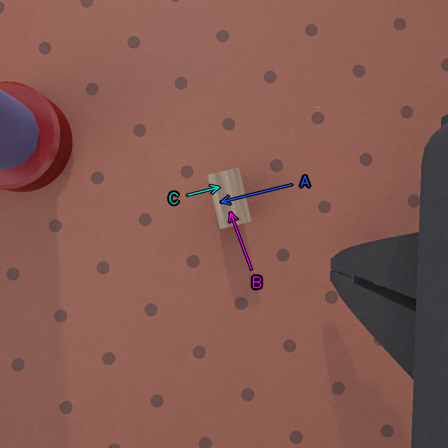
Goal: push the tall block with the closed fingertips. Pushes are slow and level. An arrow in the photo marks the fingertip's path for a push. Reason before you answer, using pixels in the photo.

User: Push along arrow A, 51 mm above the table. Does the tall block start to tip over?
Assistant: Center of mass: (228, 203)
Path: (291, 184) to (221, 201)
The push is 51 mm up, and the edge of the base is 11 mm past the center of mass.
Tipping takes table friction over about 0.2, and most tables have more.
Answer: Yes
